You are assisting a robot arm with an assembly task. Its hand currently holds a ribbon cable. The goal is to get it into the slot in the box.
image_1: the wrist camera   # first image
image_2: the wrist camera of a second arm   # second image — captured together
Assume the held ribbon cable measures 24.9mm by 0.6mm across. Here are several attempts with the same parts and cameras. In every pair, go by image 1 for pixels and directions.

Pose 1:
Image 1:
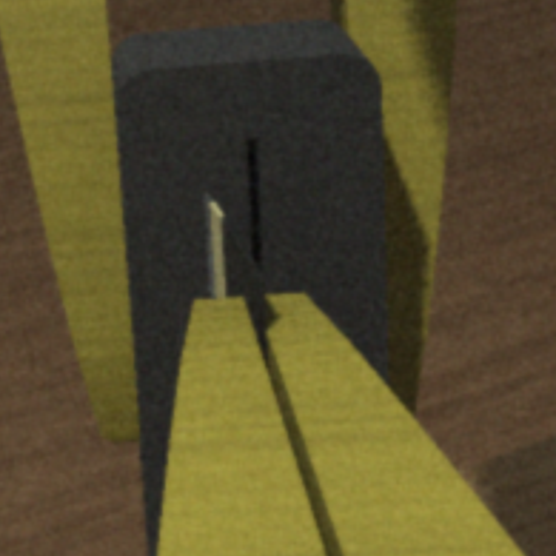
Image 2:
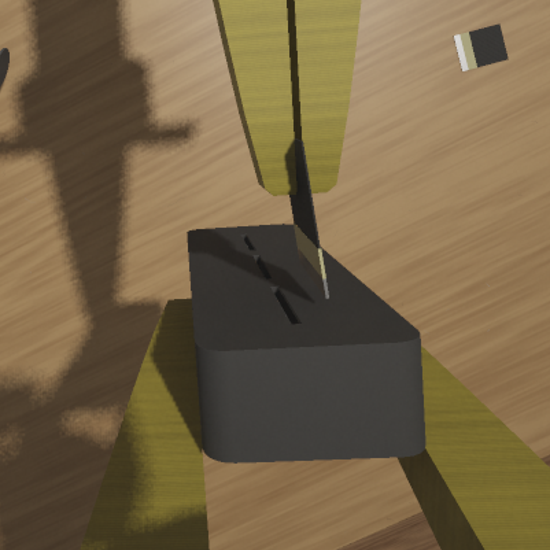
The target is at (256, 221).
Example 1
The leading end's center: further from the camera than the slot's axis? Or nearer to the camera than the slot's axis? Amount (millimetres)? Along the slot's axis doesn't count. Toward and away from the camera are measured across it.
further, 4.4 mm

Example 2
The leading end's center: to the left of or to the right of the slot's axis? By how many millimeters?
left, 8.7 mm

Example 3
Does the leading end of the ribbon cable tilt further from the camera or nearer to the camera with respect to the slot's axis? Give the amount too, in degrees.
further, 2°

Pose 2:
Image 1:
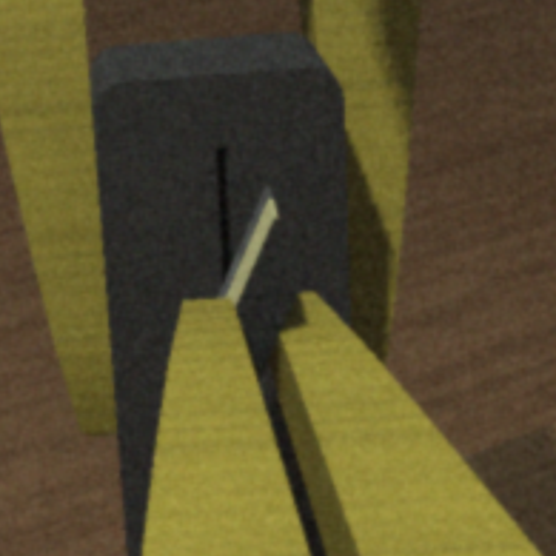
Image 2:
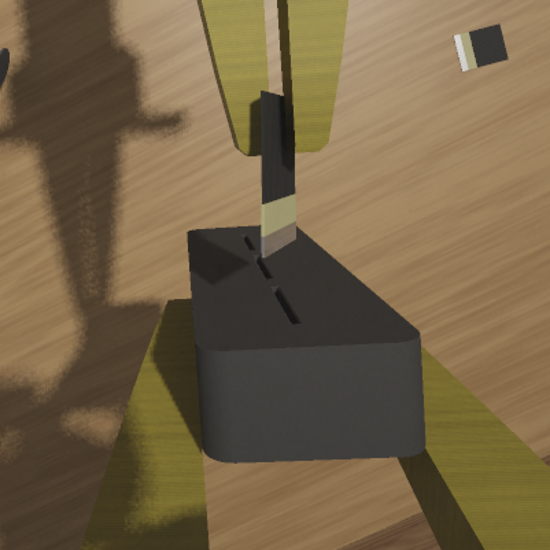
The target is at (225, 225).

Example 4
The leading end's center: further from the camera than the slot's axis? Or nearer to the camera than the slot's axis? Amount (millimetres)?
further, 0.2 mm

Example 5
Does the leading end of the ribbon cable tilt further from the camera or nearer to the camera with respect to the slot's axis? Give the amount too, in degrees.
nearer, 1°

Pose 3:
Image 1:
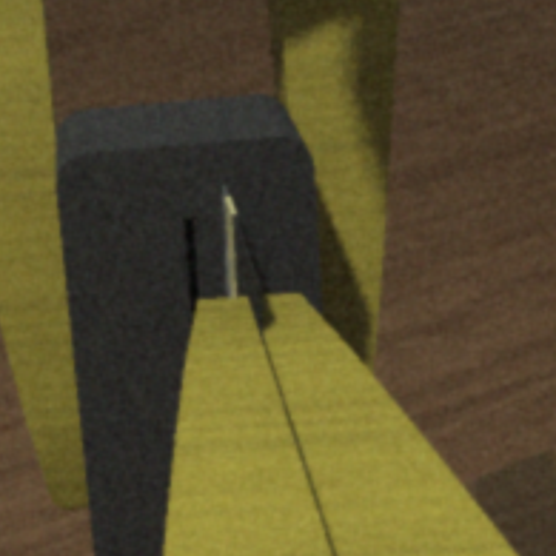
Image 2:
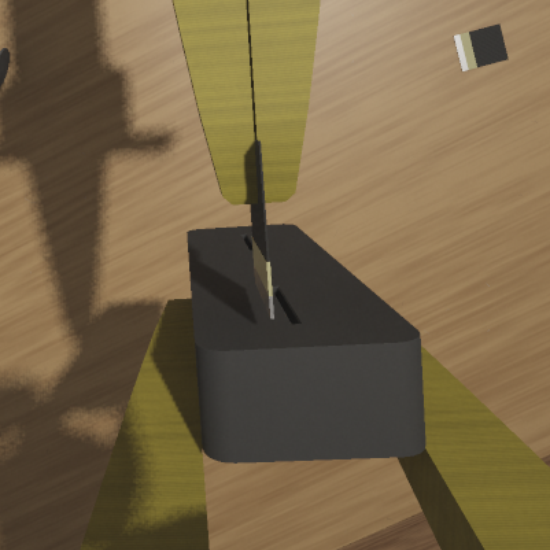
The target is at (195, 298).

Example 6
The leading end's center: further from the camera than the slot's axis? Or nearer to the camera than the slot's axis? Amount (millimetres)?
nearer, 5.8 mm

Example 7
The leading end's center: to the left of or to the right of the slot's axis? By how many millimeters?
right, 5.9 mm

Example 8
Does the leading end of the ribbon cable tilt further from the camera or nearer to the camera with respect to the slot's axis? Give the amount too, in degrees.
0°

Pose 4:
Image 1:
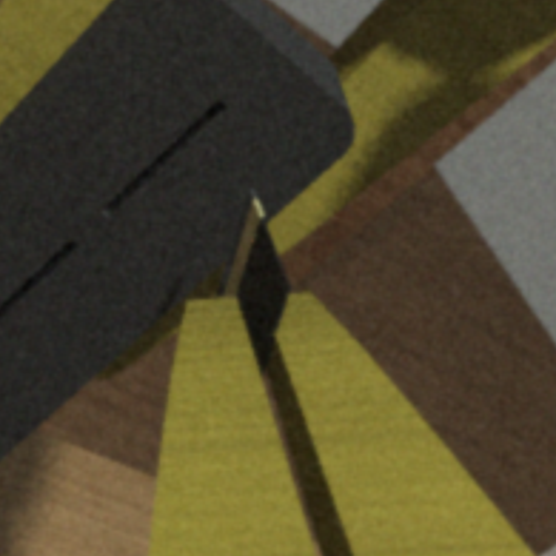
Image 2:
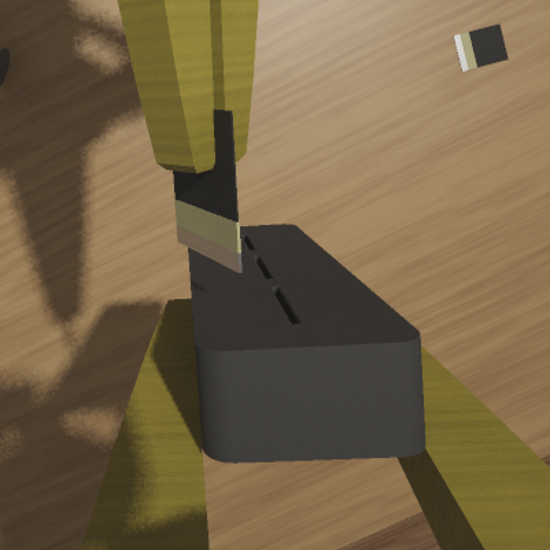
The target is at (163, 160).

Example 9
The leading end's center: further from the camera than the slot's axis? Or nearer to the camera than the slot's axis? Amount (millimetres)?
further, 12.3 mm

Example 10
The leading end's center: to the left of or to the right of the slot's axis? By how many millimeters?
right, 8.8 mm

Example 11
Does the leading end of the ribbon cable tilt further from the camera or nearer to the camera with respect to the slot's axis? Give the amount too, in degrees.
further, 5°
